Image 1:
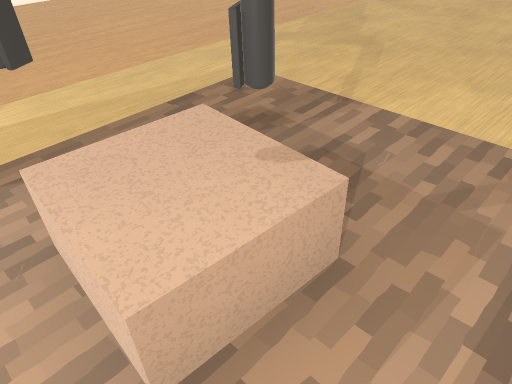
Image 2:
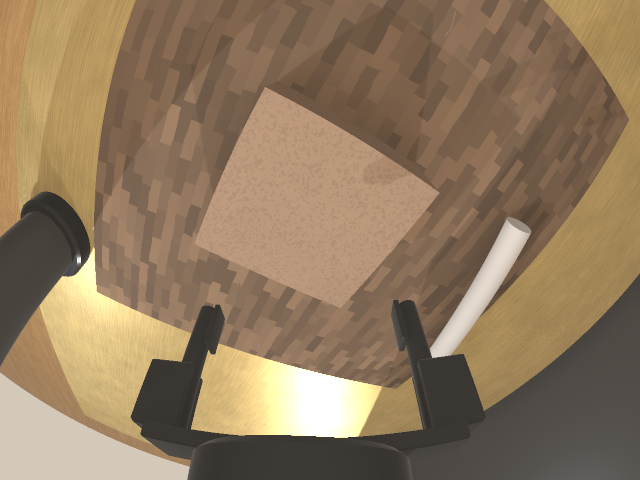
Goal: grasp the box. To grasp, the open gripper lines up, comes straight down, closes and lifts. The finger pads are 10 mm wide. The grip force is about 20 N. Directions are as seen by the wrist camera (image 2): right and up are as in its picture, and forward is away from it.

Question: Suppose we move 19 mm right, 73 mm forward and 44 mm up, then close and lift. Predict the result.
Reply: A finger hits the box on the way in.
